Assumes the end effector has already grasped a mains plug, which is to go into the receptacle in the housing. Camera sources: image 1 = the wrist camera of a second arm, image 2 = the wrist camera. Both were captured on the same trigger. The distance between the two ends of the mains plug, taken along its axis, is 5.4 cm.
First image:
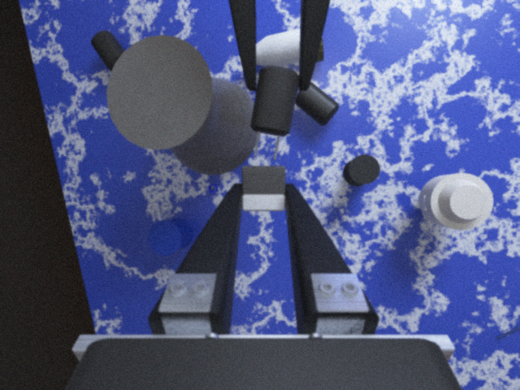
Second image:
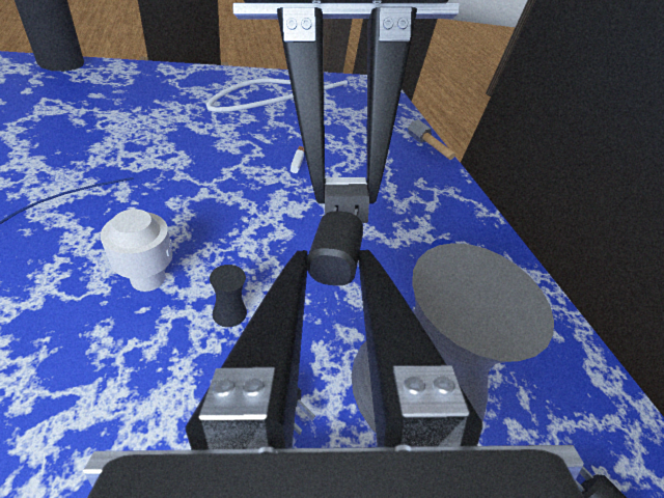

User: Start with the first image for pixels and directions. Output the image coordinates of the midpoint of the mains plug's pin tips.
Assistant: (264, 158)
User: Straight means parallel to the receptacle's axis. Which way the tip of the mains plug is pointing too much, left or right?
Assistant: It points too much to the left.
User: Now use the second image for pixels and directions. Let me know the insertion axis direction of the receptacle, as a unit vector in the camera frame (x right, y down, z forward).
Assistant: [-0.01, -0.59, 0.81]
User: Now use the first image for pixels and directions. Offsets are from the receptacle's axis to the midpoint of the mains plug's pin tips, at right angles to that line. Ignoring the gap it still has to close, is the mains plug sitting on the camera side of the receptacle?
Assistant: Yes
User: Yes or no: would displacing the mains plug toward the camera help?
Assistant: No
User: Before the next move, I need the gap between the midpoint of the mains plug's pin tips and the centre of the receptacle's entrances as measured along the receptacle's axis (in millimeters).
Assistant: 5.8 mm
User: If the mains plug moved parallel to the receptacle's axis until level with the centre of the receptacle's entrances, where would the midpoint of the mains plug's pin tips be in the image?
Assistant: (264, 167)
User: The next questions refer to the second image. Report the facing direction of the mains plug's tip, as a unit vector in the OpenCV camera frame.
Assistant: [0.17, -0.62, 0.77]
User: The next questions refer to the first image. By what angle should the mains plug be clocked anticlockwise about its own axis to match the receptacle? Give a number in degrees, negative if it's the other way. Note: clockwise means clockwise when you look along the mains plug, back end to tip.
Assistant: 0
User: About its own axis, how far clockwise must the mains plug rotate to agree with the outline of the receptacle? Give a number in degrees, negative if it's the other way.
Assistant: 0
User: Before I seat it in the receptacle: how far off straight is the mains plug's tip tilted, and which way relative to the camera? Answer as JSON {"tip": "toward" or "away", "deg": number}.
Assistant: {"tip": "toward", "deg": 3}
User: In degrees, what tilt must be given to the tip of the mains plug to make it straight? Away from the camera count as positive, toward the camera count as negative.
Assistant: +3°
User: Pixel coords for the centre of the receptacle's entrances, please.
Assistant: (263, 166)
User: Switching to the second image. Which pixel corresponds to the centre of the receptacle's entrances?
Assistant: (346, 210)
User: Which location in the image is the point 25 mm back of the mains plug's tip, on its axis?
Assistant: (339, 236)
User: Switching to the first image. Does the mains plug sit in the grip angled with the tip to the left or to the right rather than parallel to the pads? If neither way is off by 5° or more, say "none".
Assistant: Left
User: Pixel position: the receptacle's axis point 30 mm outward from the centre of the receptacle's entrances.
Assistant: (263, 119)
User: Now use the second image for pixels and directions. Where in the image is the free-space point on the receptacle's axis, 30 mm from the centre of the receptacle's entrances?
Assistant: (348, 237)
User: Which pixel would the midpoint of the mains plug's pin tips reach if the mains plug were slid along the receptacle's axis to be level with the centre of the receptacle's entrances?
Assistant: (345, 207)
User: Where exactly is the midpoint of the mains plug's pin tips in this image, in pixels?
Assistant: (346, 212)
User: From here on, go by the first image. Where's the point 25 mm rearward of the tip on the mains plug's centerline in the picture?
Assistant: (271, 118)
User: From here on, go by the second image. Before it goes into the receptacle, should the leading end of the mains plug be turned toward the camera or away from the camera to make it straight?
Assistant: away
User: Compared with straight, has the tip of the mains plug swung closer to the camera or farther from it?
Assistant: closer
